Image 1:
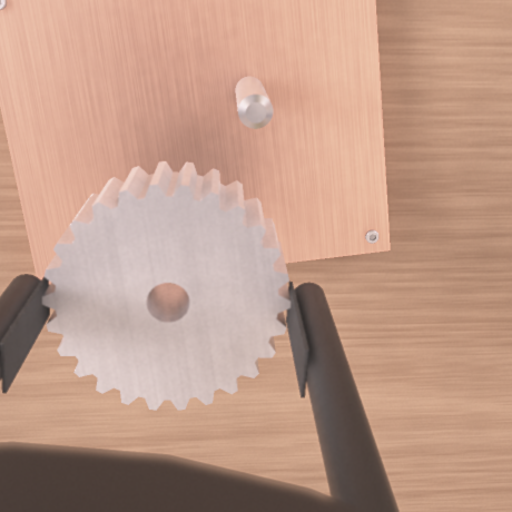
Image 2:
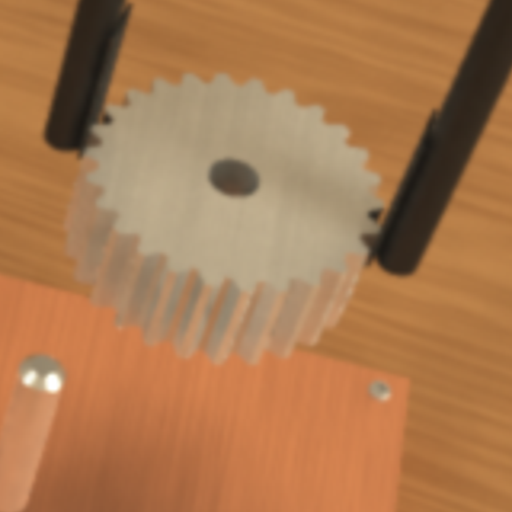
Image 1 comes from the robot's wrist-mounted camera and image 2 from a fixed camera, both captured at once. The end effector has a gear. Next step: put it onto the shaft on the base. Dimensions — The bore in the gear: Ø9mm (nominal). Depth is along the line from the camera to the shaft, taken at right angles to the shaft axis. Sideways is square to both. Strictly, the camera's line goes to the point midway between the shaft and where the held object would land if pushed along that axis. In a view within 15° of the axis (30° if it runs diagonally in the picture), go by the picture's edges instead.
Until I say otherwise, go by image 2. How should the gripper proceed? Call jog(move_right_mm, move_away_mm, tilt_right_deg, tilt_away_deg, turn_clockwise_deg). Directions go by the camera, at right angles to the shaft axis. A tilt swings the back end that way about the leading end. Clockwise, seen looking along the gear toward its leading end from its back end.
jog(-20.4, -35.7, 0, 0, 0)
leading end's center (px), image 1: x=175, y=266
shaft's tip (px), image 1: x=256, y=112
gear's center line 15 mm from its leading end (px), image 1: x=169, y=293
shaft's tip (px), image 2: x=43, y=366
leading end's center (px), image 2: x=206, y=252
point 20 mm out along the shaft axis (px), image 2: x=65, y=292
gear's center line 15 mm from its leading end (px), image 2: x=227, y=196
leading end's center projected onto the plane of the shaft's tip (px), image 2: x=205, y=256
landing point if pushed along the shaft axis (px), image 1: x=175, y=264
